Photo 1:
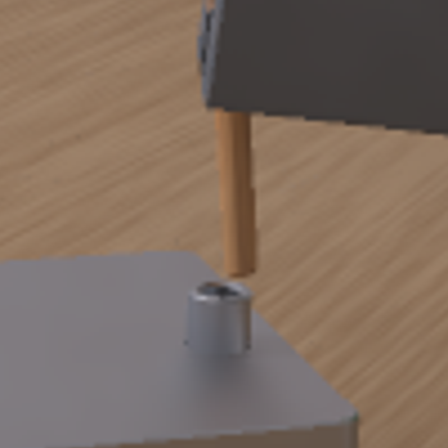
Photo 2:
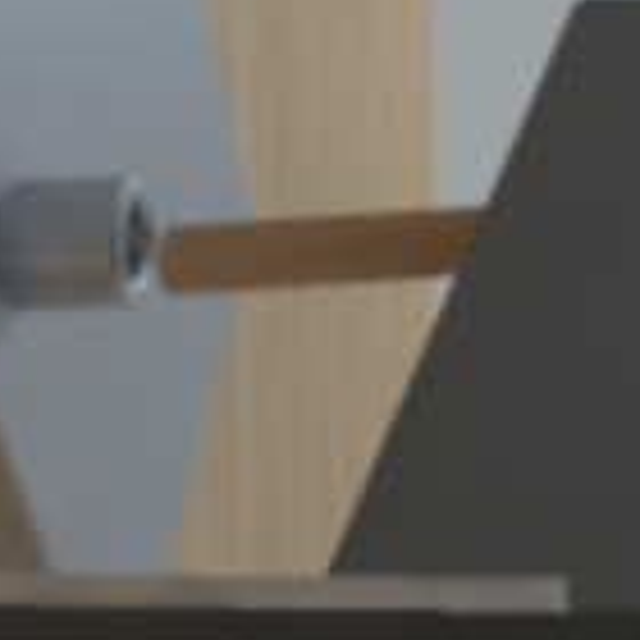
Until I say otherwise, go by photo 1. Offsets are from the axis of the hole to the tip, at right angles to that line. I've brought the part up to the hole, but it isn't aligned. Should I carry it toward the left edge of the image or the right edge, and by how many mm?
The left edge, 3 mm
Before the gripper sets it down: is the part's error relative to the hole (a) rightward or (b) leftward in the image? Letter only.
a
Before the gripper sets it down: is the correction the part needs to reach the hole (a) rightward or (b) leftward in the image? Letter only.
b
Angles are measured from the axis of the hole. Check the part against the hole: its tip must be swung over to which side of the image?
Left
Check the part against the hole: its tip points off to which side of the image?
Right
